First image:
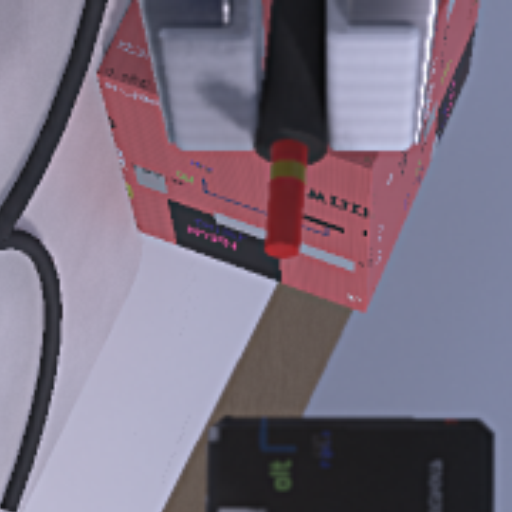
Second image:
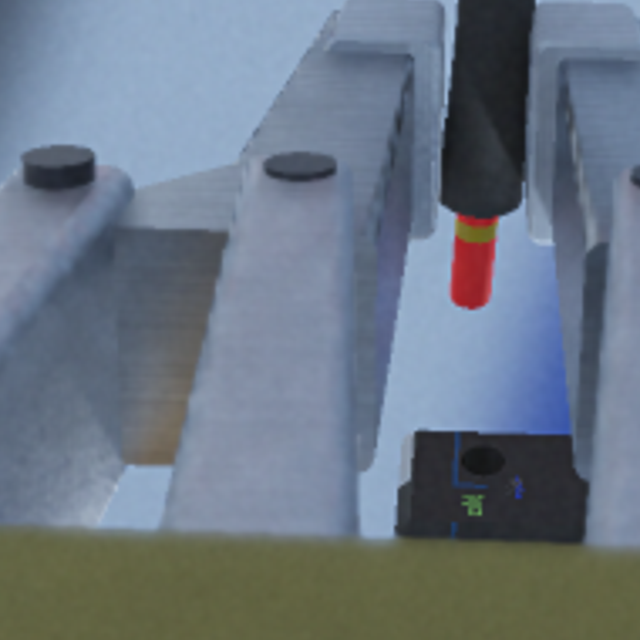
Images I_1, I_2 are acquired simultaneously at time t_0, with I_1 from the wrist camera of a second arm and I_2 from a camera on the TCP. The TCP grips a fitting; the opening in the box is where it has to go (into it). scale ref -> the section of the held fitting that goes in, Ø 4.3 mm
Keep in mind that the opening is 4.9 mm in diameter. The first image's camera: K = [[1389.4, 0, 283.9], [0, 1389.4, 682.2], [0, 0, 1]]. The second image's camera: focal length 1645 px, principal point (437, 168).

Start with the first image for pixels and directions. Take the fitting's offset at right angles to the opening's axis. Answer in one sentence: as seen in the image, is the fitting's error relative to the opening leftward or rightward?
Its error is leftward.
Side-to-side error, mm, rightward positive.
-2.0 mm
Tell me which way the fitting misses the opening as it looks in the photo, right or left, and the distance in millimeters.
Left, 2.0 millimeters
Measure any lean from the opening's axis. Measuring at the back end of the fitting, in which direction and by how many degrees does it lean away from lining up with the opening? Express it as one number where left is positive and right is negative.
-3°
